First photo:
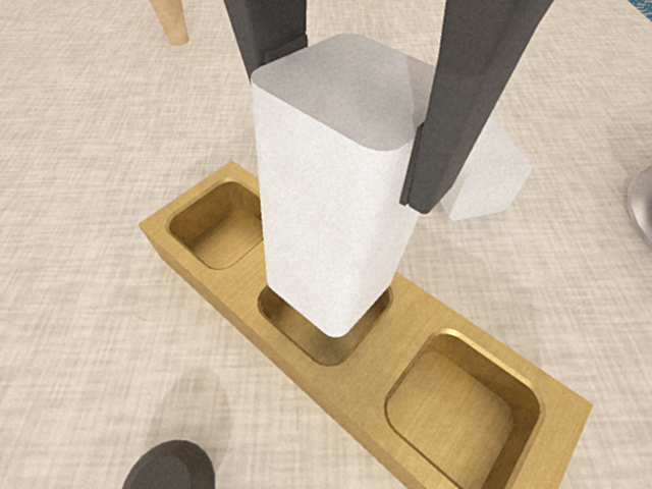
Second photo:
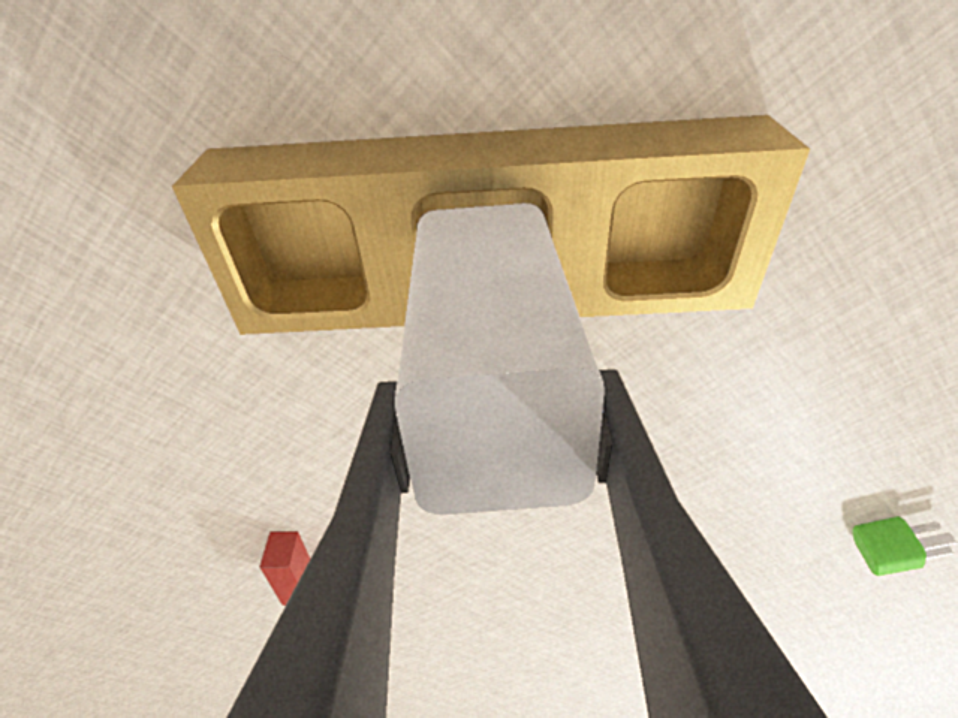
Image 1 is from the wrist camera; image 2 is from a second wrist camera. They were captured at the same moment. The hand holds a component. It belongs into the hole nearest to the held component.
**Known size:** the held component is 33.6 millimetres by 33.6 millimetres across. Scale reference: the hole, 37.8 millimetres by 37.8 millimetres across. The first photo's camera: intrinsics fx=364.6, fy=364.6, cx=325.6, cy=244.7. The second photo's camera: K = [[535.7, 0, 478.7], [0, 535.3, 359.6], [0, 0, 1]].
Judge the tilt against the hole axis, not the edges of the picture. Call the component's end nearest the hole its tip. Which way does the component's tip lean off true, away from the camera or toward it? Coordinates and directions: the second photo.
Away
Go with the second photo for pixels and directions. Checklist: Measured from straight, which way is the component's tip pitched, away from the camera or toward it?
The tip is pitched 6° away from the camera.
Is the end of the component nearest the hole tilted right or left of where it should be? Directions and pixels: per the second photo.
left
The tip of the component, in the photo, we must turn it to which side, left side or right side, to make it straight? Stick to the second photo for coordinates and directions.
right
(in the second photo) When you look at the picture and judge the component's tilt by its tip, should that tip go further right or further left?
The tip should go further right.
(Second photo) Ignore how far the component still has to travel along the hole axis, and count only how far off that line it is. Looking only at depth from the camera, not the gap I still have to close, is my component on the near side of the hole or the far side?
It's on the near side.
